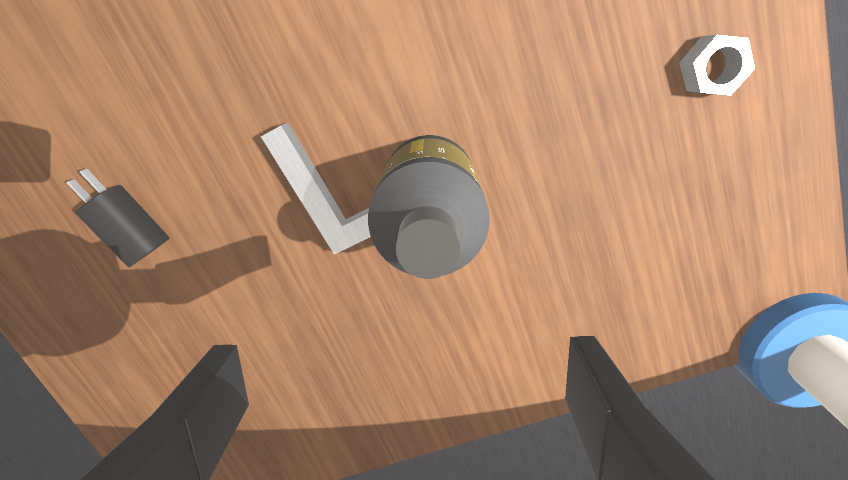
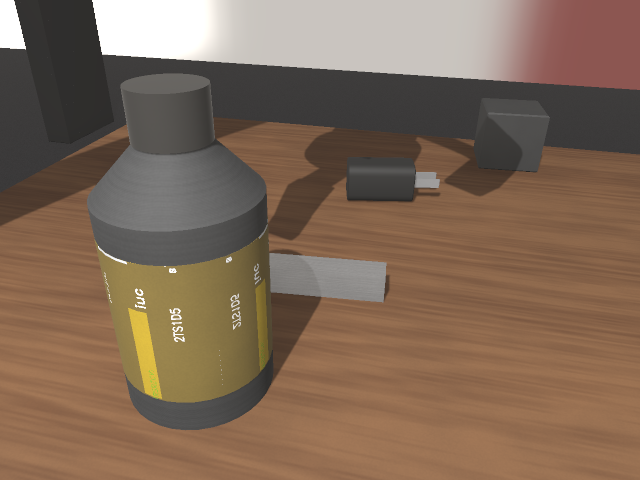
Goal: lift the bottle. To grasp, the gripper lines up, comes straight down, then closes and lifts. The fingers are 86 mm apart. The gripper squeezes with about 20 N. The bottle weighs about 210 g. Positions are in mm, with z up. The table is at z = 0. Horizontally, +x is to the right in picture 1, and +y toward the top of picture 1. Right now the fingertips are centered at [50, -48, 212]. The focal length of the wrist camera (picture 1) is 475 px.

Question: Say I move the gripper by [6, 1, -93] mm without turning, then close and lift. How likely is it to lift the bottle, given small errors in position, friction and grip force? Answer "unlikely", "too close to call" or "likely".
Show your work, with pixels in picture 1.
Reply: Open fingertips: [333, 245] and [525, 240]
Their height above the table: 119 mm
Way in: clear.
The fingers overlap it by 7 mm from their tips.
Width at the pads: 27 mm
Once gripped, the pads press on it head-on.
Weight: about 210 g
Center of mass: [429, 202], 1 mm horizontally from the middle of where it's gripped
The pads can hold that.
Answer: likely
